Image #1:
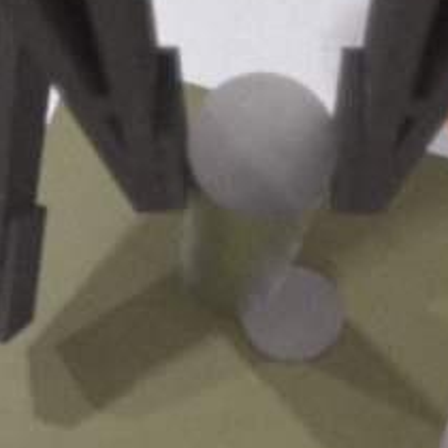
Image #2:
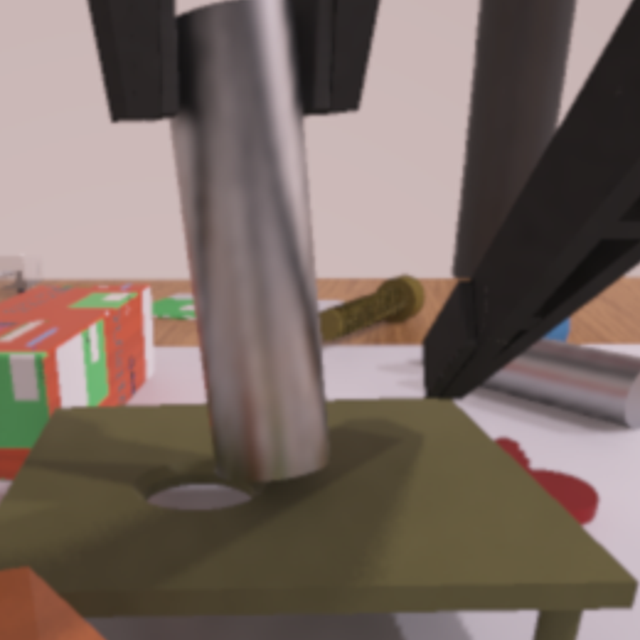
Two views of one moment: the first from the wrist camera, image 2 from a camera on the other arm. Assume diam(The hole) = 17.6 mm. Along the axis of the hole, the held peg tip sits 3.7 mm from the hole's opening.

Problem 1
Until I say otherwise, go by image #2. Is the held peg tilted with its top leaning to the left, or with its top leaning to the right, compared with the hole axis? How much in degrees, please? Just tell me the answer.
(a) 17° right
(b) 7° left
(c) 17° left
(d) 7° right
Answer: b
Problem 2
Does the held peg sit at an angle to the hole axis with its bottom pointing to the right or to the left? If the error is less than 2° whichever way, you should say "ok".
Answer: Right
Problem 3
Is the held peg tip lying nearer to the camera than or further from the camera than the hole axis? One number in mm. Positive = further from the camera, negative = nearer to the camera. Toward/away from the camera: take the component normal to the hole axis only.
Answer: -2.1
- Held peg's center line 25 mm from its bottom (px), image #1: [243, 224]
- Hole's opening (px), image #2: [198, 483]
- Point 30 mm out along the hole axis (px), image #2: [193, 282]
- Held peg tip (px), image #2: [272, 464]
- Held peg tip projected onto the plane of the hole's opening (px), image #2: [272, 487]
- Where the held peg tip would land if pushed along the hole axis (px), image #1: [233, 274]
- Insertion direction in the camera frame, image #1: [0.02, 0.21, 0.98]
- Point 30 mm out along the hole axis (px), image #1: [300, 236]
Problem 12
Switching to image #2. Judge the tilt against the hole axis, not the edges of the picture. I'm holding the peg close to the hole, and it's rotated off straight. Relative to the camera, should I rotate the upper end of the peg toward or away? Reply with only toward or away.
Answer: toward
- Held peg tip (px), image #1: [233, 266]
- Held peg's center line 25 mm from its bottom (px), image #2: [254, 292]
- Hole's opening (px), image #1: [293, 307]
